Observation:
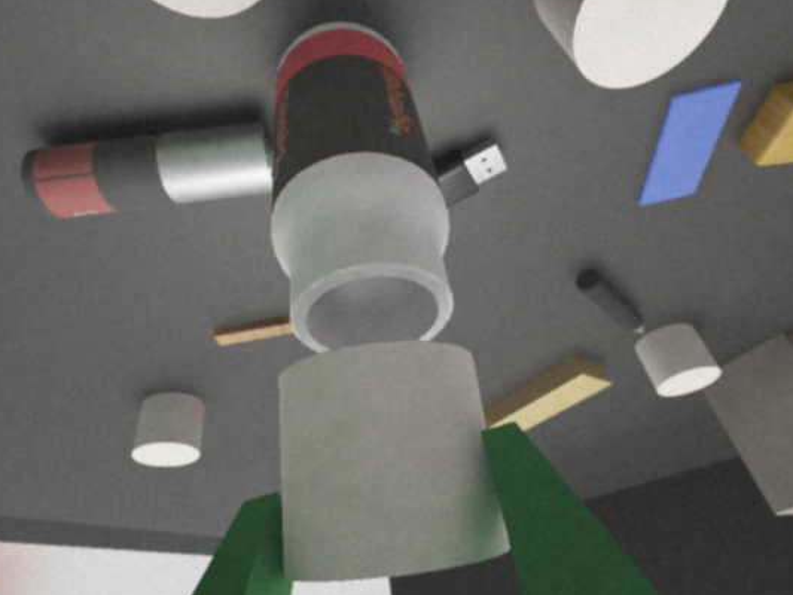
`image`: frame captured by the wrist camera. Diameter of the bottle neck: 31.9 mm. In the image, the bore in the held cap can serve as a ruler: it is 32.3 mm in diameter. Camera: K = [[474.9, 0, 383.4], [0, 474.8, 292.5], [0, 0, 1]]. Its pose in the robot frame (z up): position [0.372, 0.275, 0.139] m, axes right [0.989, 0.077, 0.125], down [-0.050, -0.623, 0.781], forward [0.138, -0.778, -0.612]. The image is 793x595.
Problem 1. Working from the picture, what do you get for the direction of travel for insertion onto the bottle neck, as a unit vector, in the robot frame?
[0.00, 0.00, -1.00]
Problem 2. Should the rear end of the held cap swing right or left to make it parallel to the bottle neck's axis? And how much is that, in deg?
right, 1°
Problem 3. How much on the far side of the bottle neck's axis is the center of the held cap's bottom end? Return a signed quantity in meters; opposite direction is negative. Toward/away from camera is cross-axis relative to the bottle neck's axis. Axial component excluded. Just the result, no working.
0.001
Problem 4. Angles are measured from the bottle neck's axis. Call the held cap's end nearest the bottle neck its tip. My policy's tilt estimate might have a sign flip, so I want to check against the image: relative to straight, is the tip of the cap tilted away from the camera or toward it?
The tip is tilted toward the camera.
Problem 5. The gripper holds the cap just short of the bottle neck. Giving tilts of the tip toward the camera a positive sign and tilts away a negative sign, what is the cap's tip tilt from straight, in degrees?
+14°
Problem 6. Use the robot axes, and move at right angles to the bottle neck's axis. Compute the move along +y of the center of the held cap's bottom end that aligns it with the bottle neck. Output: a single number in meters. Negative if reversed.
0.001
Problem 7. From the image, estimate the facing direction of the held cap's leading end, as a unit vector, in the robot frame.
[-0.01, 0.24, -0.97]
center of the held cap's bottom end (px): [376, 371]
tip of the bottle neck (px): [373, 319]
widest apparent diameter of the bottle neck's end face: 158 px
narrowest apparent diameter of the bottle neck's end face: 90 px
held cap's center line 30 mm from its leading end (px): [397, 557]
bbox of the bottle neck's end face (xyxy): [294, 267, 449, 359]
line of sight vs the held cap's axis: 76°
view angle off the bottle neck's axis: 55°
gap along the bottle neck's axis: 0.011 m
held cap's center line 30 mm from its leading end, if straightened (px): [400, 555]
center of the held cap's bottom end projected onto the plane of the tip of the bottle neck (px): [370, 322]
